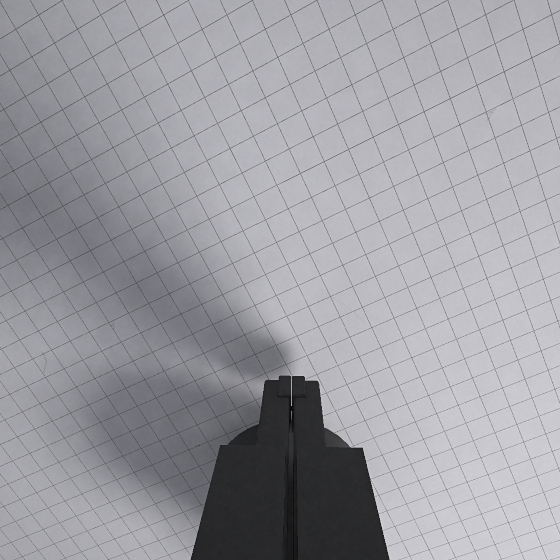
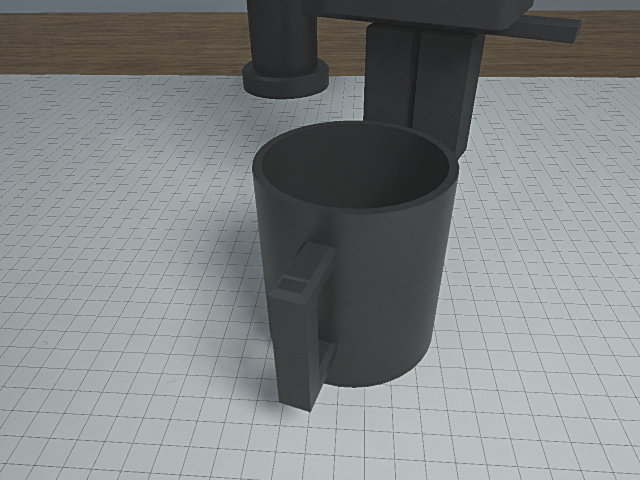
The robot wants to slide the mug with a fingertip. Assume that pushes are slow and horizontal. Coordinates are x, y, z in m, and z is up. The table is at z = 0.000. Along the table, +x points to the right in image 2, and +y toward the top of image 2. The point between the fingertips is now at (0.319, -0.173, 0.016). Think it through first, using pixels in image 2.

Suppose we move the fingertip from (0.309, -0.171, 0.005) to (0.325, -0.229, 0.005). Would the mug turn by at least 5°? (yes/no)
Center of mass: (347, 269)
Path: (385, 244) to (432, 317)
Looking along the push, its line passes 0.039 m left of the center of mass.
Pushing on the left turns it clockwise.
Answer: yes
